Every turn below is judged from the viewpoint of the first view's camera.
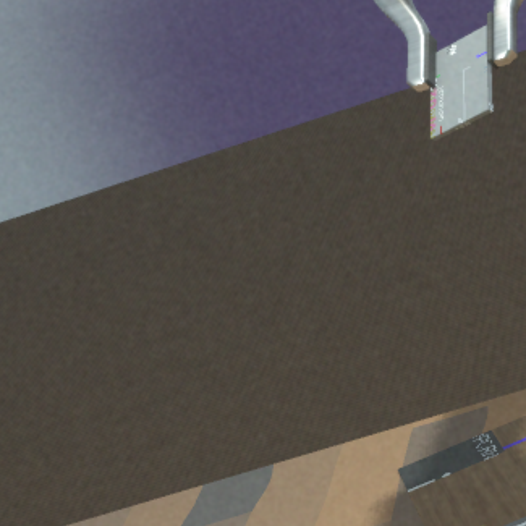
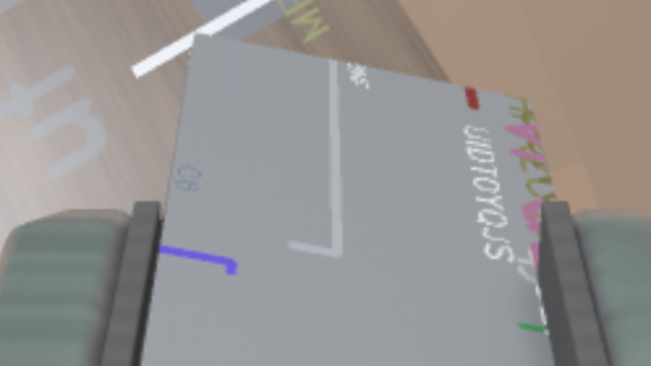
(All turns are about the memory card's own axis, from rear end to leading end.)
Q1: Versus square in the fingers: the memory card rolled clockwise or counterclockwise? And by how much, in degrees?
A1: counterclockwise, 13°
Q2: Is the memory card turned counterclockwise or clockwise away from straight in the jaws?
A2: counterclockwise
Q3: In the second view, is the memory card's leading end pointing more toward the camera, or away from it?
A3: away
